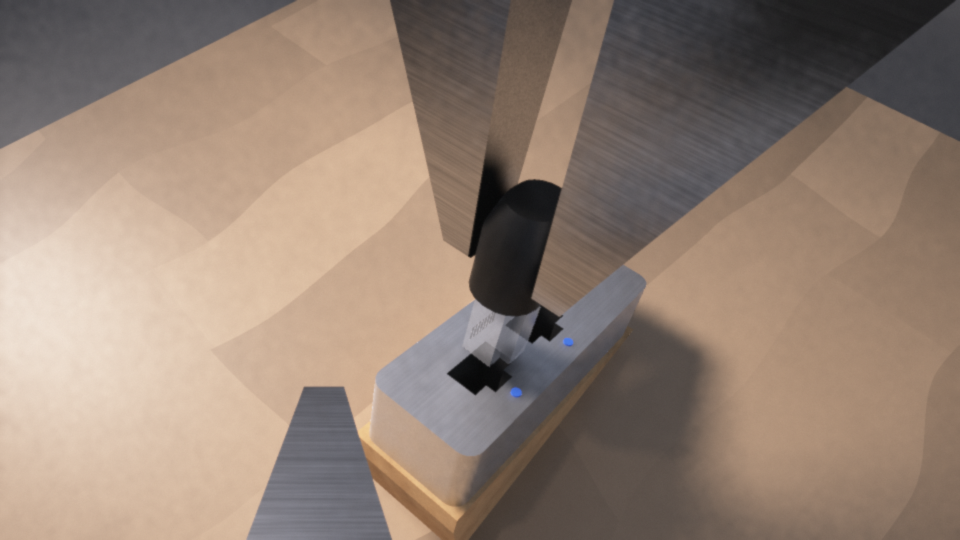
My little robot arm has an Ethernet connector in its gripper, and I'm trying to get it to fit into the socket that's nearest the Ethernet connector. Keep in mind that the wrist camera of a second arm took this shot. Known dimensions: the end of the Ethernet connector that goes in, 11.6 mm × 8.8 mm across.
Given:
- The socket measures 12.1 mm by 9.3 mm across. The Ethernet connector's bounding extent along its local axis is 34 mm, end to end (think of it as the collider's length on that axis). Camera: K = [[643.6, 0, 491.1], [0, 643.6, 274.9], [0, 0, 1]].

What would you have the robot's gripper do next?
Shift the Ethernet connector 1.2 mm left and 4.4 mm to the near side. Then slide it straight in.

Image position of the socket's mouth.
[480, 367]

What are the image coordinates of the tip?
[493, 341]

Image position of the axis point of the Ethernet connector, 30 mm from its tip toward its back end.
[532, 220]

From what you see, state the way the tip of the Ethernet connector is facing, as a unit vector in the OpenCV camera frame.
[-0.21, 0.73, 0.66]

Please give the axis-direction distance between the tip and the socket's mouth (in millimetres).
3.2 mm

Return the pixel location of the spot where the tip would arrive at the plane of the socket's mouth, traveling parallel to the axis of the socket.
[490, 352]

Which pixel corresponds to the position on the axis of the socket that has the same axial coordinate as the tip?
[483, 356]

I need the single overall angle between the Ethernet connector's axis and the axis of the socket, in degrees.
2 deg
